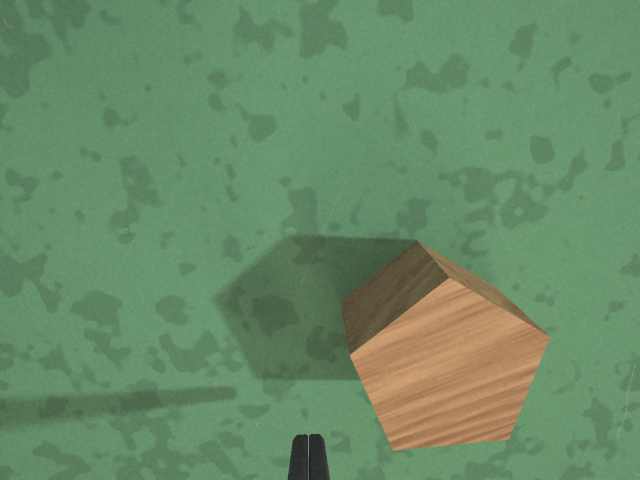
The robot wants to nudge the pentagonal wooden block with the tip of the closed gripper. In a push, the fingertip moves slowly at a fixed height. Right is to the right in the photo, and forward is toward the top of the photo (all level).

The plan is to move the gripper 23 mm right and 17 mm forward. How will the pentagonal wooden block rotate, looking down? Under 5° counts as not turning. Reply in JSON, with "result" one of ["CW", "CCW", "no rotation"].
{"result": "no rotation"}

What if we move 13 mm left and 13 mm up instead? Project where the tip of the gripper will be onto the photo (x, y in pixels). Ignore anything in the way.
(254, 476)
